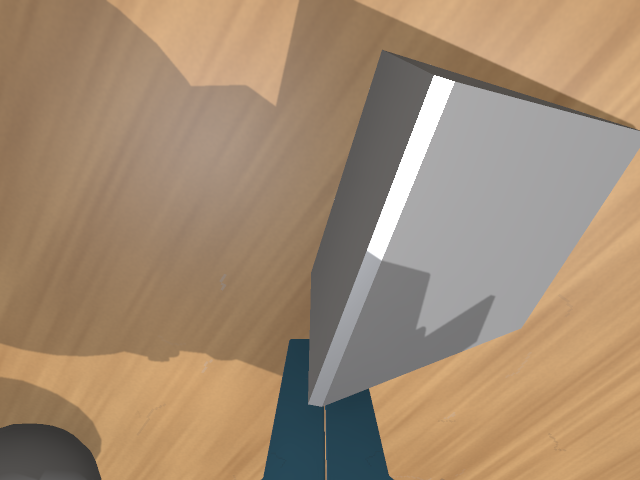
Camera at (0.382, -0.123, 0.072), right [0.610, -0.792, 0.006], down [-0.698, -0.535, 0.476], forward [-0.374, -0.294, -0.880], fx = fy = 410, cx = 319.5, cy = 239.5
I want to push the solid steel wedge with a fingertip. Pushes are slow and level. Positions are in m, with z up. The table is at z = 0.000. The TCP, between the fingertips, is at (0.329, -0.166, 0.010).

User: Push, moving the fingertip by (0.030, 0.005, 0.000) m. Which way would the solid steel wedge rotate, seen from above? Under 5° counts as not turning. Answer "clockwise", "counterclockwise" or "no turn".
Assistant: no turn
